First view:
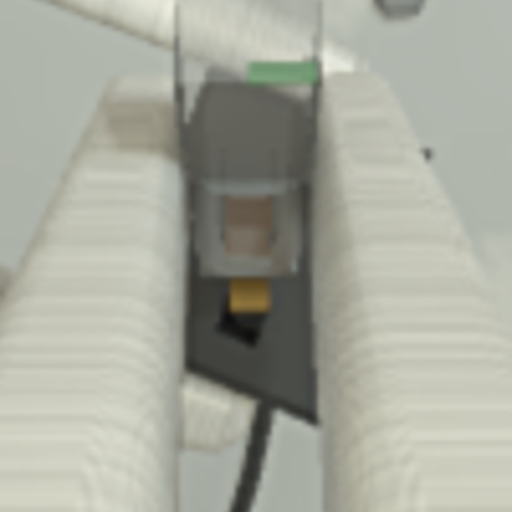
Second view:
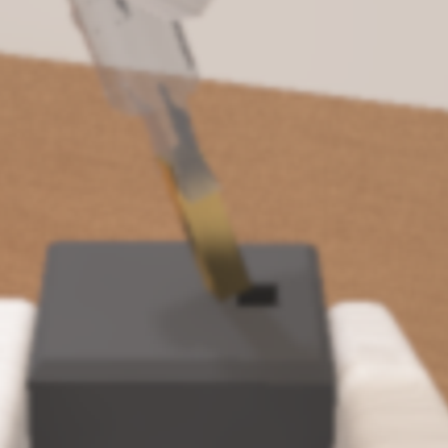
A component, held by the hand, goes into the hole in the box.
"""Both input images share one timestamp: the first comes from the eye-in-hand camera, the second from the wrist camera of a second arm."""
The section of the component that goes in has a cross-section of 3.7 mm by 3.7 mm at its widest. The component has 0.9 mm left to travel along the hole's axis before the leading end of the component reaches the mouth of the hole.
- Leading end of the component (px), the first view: (249, 291)
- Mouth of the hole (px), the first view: (242, 319)
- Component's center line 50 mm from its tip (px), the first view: (247, 132)
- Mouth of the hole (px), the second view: (257, 294)
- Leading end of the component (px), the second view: (229, 287)
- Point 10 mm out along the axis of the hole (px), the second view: (259, 206)
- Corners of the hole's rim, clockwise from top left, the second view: (235, 282), (277, 283), (279, 306), (236, 306)
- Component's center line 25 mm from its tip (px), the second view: (145, 67)
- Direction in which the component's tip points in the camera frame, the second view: [0.33, 0.88, 0.35]
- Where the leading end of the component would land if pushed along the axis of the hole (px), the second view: (229, 295)
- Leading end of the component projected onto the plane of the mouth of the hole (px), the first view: (250, 291)

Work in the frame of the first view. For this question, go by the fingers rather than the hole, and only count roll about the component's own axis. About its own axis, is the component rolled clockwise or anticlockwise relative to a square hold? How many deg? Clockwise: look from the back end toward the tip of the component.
Hard to tell from this view: somewhere between 24 deg clockwise and 9 deg anticlockwise. A closer look or another angle would help.

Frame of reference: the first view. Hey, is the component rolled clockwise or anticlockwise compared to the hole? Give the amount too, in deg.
Hard to tell from this view: probably between 3 deg clockwise and 30 deg anticlockwise. A closer look or another angle would help.

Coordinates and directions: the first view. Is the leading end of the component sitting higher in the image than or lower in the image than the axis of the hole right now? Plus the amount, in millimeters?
Higher, 2.7 mm

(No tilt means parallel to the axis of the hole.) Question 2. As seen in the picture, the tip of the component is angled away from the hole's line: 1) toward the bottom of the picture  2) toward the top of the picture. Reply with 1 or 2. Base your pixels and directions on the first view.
1

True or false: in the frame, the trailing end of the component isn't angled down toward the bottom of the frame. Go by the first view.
True

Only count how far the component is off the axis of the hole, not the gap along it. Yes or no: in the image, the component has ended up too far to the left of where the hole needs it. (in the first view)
No

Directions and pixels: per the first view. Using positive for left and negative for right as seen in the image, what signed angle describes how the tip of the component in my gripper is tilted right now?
7°

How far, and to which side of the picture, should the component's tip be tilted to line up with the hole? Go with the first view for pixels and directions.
7° to the right

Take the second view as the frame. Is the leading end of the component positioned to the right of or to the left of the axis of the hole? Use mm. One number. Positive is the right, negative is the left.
-2.8

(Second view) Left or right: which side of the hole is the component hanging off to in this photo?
left
